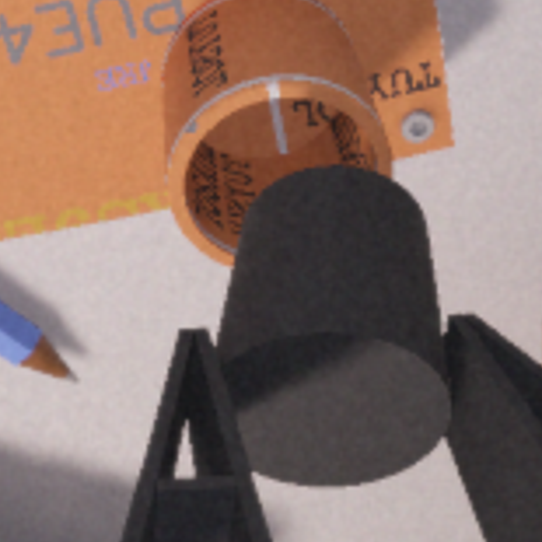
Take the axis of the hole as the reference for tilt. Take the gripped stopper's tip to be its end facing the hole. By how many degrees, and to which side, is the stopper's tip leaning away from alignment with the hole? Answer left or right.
10 degrees, right
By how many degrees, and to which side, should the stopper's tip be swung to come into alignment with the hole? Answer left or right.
10 degrees, left
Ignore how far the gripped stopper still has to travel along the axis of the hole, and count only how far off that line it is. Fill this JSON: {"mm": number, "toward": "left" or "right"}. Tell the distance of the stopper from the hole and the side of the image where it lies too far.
{"mm": 4.7, "toward": "right"}
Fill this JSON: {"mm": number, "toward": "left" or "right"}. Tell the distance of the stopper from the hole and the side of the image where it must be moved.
{"mm": 4.7, "toward": "left"}
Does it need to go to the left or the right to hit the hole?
left
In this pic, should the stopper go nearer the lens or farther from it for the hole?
Nearer
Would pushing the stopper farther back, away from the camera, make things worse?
Yes
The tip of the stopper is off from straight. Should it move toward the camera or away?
away
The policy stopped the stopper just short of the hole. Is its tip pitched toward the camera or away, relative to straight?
Its tip is pitched toward the camera.
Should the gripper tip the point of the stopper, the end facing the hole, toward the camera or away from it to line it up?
Away from it
